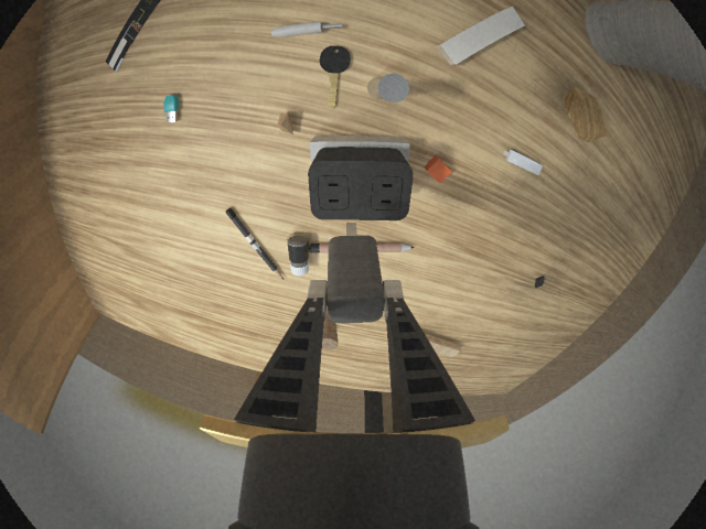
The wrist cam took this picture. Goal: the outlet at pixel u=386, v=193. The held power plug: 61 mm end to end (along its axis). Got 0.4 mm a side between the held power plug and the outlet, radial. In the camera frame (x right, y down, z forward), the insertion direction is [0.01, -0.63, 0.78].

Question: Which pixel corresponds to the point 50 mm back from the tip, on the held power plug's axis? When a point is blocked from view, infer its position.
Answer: (355, 293)
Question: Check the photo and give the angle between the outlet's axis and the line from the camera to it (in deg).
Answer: 24°
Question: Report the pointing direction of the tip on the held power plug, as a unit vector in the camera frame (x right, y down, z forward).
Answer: [-0.04, -0.74, 0.67]
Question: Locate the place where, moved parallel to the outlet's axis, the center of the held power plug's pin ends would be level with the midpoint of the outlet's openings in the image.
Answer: (351, 210)
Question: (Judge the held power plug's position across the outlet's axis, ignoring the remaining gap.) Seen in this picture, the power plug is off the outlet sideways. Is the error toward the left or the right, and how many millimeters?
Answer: Toward the left, 26.8 mm
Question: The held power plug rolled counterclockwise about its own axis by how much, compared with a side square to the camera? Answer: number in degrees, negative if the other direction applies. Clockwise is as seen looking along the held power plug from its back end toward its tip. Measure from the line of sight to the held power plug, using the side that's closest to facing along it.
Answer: -2
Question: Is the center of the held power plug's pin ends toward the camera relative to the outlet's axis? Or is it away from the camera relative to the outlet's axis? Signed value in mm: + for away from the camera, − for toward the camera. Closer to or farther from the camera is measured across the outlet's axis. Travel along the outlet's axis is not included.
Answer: 10.6
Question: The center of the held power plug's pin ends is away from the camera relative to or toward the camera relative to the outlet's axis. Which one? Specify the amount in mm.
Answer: away, 10.6 mm
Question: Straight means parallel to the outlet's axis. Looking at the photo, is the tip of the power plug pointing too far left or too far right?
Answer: It's pointing too far left.
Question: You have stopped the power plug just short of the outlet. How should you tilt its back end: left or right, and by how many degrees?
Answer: Left, 2°
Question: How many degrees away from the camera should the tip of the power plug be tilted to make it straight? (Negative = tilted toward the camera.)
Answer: 9°
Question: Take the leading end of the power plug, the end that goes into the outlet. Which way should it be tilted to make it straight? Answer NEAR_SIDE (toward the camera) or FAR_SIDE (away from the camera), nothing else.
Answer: FAR_SIDE
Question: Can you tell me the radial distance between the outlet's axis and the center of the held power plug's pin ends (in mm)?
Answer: 28.8 mm
